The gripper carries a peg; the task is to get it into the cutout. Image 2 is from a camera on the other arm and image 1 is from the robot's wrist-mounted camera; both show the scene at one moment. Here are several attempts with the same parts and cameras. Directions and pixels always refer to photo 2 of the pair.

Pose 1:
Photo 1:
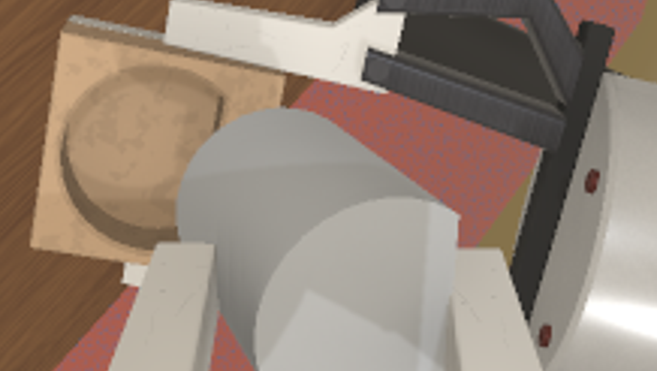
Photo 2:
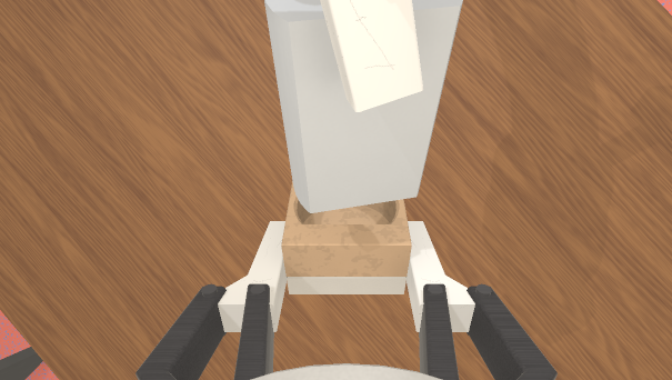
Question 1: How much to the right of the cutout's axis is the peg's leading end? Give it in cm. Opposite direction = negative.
0.32
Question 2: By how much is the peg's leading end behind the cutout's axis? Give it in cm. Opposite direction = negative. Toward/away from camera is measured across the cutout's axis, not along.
-2.17
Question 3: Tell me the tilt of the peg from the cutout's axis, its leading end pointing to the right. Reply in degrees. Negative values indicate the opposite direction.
0
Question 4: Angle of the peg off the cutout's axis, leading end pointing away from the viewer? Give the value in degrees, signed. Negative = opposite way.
11
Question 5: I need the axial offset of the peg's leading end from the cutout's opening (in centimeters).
2.78 cm

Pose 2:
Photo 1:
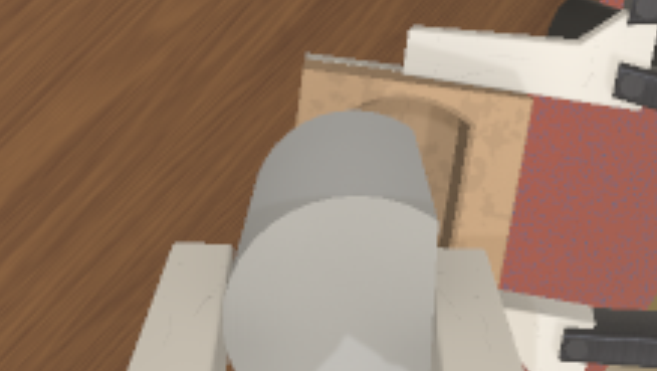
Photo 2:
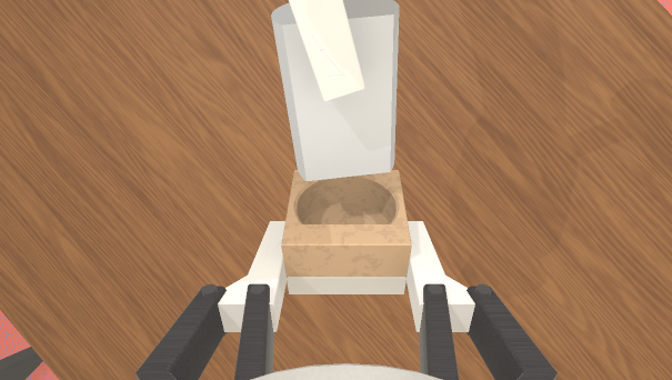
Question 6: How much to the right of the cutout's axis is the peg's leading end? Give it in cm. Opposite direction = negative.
-0.04
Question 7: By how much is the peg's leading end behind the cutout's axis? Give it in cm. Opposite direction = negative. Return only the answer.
1.00
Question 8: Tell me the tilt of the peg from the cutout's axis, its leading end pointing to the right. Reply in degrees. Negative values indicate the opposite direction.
3
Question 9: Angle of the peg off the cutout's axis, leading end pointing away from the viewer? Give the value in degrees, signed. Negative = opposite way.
0
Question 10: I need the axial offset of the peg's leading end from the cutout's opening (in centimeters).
1.28 cm

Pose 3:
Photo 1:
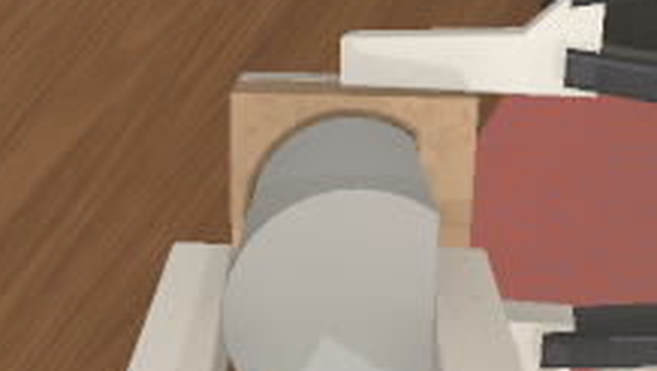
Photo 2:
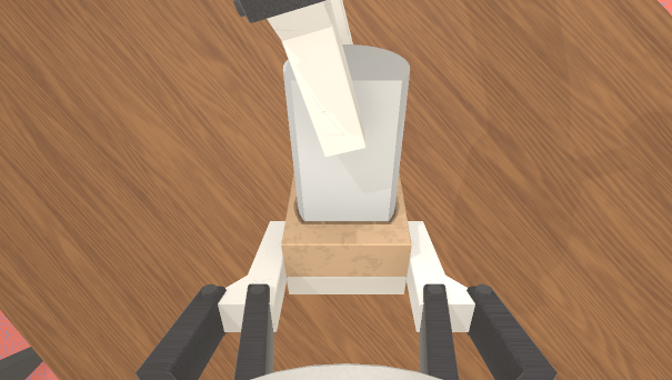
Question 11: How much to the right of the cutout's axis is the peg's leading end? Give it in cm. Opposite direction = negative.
0.00
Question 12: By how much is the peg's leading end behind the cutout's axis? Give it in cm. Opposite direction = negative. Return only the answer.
0.00
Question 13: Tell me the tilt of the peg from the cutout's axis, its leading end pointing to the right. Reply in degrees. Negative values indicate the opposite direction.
0
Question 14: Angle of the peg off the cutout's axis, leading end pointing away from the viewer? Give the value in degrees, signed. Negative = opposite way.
0
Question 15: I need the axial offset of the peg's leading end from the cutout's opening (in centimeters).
0.01 cm

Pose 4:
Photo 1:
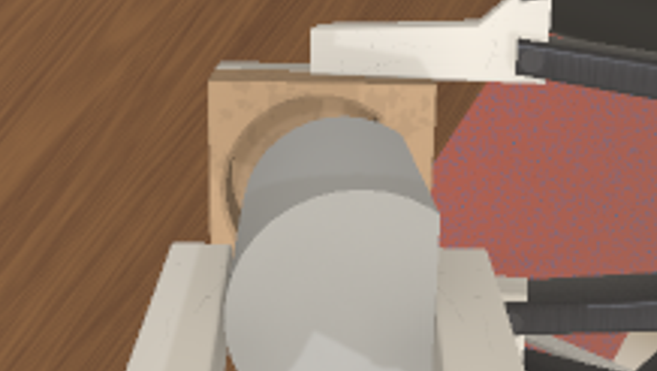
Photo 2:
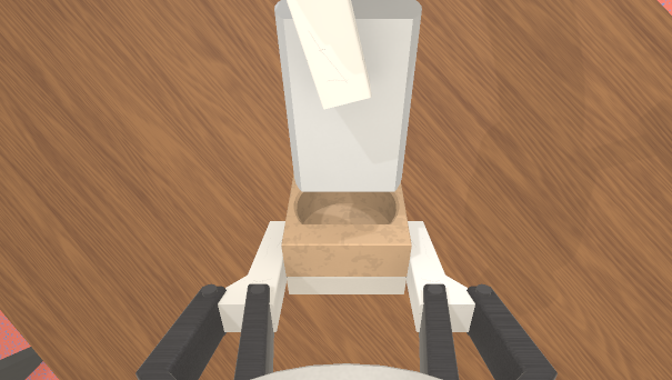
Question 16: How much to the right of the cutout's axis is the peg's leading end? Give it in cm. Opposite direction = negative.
0.05
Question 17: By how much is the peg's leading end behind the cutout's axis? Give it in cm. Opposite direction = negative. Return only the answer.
-0.41
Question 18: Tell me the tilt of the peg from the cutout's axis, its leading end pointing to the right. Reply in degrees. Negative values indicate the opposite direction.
0
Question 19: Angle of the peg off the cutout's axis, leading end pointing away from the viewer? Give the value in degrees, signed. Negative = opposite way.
1
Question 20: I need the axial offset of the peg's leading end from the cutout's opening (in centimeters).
1.73 cm

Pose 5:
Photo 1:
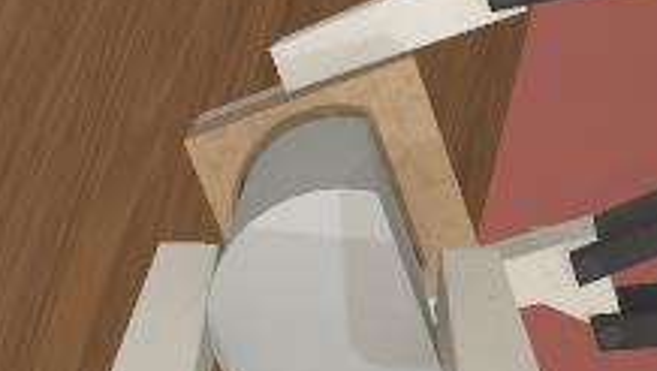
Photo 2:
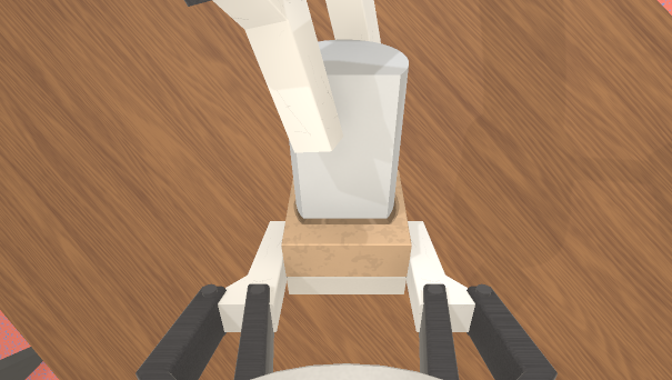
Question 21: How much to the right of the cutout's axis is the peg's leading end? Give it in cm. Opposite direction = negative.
-0.06
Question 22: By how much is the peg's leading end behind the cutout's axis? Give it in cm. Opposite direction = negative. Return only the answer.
0.01
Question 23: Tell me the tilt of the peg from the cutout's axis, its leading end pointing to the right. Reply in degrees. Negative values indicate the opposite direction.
0
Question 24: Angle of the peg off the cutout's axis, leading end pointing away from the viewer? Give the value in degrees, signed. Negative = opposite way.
0
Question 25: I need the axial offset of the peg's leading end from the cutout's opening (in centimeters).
0.17 cm
